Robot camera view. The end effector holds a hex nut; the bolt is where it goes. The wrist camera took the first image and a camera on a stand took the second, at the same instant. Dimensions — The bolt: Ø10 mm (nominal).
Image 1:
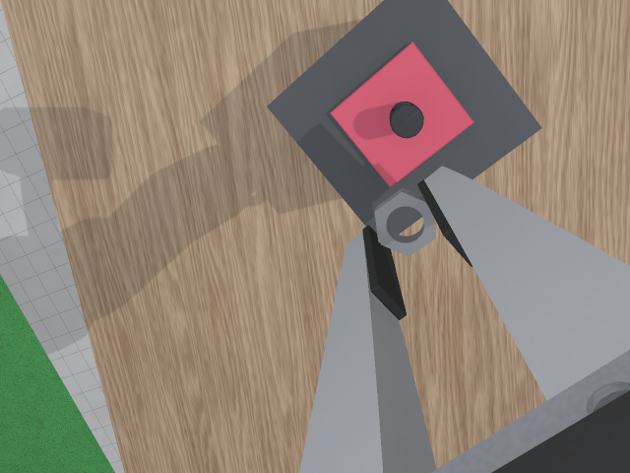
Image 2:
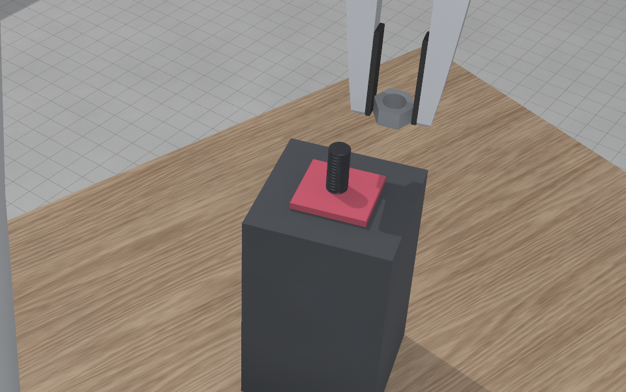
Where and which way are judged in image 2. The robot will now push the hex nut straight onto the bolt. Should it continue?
No. Tilt the hex nut's tail end 5° away from the camera, pivoting on its leading end. Move the hex nut 21 mm left and 17 mm towards the camera. Then guide it straight on.
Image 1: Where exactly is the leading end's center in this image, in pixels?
(406,218)
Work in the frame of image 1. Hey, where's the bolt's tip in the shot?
(407,121)
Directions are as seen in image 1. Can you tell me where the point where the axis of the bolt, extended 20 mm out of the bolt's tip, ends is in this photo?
(410,127)
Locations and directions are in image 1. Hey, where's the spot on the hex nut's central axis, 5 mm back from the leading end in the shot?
(405,222)
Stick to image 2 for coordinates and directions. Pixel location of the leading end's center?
(392,116)
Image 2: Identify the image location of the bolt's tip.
(339,148)
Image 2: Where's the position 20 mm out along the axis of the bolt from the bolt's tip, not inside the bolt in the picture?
(342,109)
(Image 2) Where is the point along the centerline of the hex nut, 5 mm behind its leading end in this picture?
(393,107)
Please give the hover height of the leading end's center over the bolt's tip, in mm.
7
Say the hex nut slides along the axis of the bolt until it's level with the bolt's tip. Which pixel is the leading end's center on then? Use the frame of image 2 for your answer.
(391,129)
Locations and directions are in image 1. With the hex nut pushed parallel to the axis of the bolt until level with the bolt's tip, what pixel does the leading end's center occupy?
(405,213)
